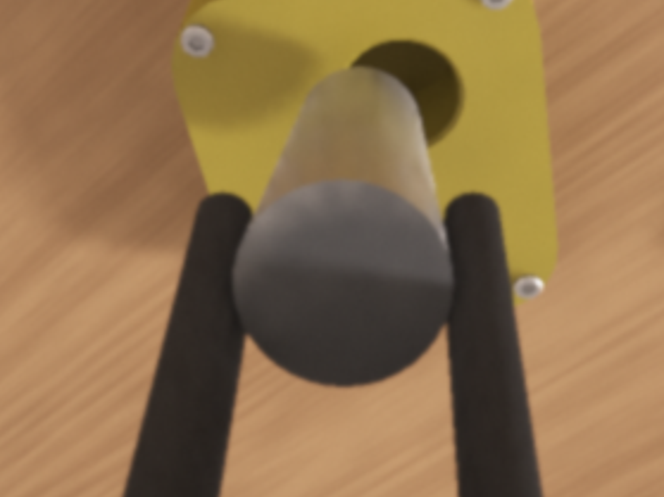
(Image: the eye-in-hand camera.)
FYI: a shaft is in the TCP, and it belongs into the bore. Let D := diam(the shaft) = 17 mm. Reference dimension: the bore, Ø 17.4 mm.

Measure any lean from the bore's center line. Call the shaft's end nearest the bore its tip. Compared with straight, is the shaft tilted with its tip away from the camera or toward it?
It's tilted with its tip away from the camera.
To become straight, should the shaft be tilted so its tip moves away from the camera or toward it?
It should be tilted so its tip moves toward the camera.
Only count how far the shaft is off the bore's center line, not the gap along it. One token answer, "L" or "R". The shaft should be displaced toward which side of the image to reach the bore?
R
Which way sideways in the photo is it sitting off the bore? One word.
left
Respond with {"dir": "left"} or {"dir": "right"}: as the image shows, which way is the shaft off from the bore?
{"dir": "left"}
